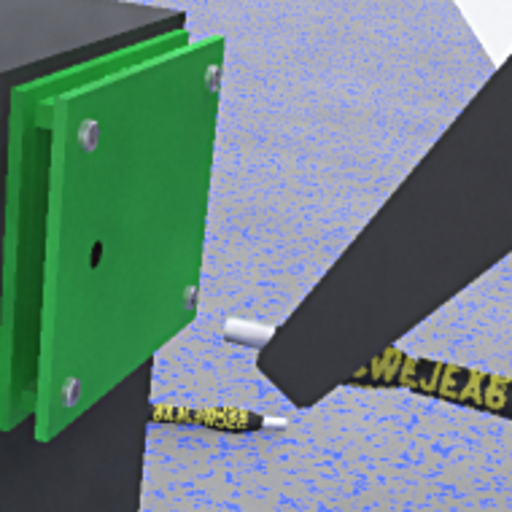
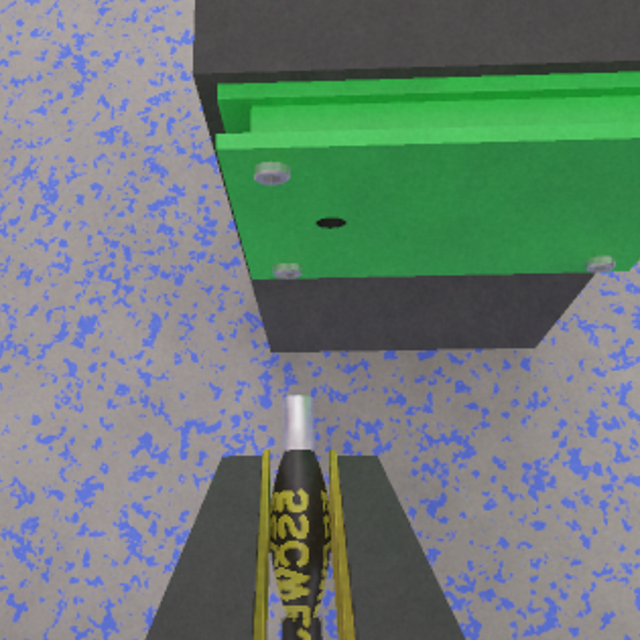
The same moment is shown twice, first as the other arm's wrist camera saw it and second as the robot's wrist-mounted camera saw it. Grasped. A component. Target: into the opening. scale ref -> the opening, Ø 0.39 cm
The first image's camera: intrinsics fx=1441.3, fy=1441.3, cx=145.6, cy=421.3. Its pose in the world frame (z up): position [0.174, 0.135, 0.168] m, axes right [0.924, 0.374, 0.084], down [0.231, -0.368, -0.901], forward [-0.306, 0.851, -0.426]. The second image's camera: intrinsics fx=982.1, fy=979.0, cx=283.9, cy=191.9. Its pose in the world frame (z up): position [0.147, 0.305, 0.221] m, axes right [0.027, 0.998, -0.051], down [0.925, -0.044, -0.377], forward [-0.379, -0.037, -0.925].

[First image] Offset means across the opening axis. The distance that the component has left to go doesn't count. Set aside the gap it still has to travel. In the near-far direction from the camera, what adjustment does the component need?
Move it farther from the camera.
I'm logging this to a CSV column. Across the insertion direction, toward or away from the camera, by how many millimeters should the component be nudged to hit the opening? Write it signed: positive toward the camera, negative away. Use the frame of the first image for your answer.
-3
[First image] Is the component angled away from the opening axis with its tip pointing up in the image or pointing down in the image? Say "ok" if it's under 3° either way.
ok
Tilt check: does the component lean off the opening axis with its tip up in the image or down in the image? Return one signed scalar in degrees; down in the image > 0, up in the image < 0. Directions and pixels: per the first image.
-1
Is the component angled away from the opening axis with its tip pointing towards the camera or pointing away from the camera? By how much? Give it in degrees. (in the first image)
Towards, 1°
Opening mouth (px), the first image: (96,254)
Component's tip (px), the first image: (228,327)
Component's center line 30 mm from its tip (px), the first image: (458,385)
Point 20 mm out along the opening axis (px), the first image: (235,285)
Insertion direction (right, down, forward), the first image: [-0.92, -0.24, 0.32]
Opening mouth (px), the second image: (331,223)
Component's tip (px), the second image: (298,397)
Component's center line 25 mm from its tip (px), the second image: (301,621)
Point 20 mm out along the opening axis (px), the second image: (335,381)
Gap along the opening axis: 21 mm
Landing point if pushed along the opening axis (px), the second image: (296,234)
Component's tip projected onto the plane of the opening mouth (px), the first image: (79,292)
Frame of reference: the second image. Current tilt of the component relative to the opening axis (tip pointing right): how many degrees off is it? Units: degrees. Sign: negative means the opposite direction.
0
